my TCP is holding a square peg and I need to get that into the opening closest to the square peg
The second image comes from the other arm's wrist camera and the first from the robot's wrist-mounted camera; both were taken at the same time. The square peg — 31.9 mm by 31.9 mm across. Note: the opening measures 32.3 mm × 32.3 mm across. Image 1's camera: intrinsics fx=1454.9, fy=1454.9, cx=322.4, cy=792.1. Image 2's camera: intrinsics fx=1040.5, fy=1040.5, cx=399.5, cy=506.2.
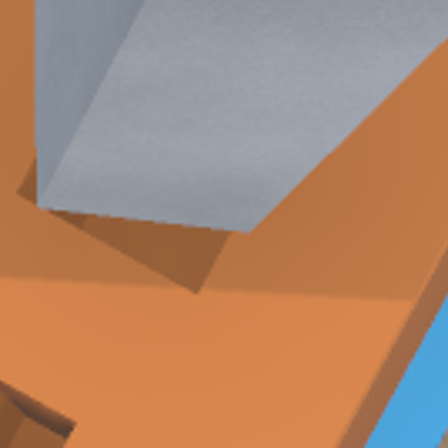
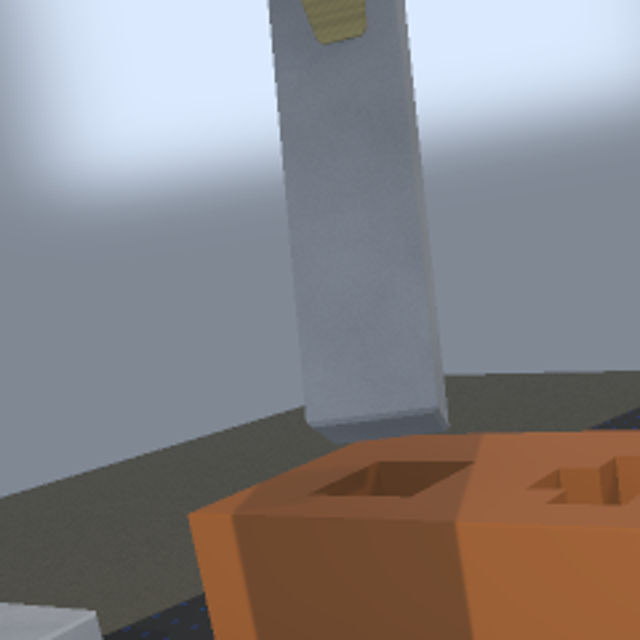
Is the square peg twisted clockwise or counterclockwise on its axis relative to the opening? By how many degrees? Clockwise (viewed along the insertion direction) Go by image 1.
Counterclockwise, 29°
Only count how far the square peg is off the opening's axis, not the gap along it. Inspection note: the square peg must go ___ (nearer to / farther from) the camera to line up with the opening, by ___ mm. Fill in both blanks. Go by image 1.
Nearer to, 1.0 mm
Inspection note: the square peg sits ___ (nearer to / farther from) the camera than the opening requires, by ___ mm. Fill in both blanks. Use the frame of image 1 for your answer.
Farther from, 1.0 mm
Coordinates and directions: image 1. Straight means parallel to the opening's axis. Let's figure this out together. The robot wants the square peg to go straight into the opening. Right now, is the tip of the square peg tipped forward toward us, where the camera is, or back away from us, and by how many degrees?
Back away from us, 7 degrees.
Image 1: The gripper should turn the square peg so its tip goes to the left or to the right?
So the tip goes to the right.
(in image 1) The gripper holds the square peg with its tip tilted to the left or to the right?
The tip is tilted to the left.
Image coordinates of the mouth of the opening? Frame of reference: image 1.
(156, 152)
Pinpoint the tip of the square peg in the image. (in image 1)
(143, 111)
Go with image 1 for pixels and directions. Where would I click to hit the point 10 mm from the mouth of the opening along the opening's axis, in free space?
(148, 126)
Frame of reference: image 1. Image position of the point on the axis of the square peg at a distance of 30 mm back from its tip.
(197, 24)
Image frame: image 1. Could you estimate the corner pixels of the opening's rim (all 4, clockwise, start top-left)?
(114, 8), (296, 110), (197, 295), (16, 193)
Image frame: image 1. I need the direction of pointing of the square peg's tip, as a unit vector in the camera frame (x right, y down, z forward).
[-0.35, -0.07, 0.94]
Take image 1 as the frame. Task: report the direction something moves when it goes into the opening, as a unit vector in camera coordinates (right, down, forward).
[0.00, -0.05, 1.00]
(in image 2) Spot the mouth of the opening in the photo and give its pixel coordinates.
(393, 477)
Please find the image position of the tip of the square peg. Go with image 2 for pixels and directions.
(381, 429)
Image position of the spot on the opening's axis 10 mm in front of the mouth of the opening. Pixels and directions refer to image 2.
(387, 439)
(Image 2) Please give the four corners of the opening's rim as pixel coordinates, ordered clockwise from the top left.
(306, 494), (378, 461), (478, 460), (411, 496)
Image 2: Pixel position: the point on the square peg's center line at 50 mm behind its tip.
(363, 239)
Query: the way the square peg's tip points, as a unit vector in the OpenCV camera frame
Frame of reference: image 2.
[0.10, 0.99, -0.09]
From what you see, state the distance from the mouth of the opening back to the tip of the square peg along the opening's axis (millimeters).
12.9 mm
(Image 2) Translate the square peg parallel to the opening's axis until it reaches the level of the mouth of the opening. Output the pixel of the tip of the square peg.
(389, 478)
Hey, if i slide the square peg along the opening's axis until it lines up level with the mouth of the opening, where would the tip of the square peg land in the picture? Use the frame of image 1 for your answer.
(153, 146)
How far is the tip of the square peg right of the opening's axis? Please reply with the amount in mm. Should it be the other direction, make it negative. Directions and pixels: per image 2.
-0.9
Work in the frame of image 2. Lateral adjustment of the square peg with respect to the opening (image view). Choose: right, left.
Right
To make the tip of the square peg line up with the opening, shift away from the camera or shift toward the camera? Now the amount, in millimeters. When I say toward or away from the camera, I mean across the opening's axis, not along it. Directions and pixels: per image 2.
Away, 0.3 mm
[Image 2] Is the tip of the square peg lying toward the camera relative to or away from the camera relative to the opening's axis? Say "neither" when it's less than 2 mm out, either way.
neither
